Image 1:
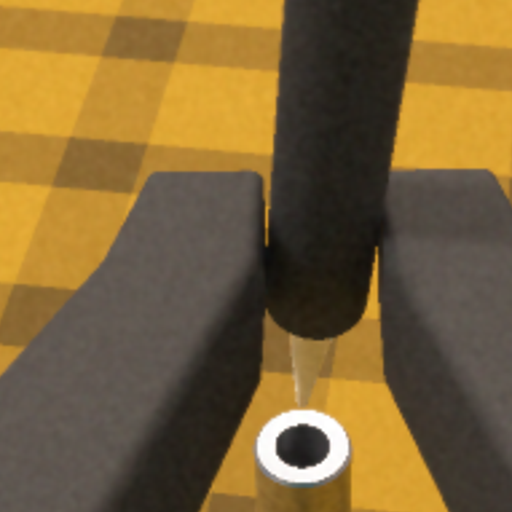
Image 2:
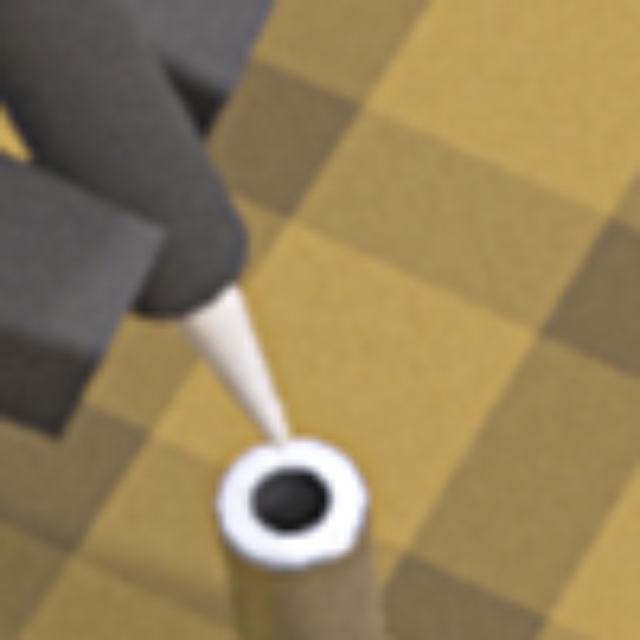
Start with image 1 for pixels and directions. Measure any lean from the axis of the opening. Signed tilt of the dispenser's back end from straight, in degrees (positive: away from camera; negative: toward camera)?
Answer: -12°
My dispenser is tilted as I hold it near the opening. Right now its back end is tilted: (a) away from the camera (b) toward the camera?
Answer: b
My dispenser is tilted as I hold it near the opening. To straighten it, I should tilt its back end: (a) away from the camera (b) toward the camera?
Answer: a
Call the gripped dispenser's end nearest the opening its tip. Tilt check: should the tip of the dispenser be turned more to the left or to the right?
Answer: right
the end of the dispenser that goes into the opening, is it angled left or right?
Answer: left
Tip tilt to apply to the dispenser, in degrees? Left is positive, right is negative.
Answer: -3°
